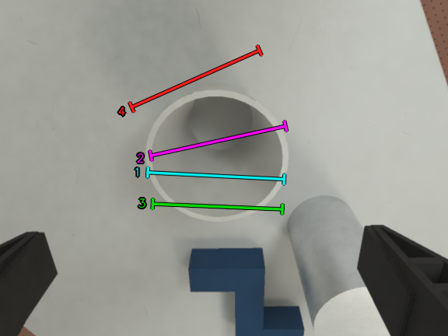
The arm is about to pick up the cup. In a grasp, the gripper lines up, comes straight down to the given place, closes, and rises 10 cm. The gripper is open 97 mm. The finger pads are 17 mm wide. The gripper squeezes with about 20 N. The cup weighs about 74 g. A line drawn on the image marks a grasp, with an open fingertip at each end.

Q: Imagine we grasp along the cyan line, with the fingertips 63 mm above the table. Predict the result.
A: It's held firmly, and lifts cleanly.
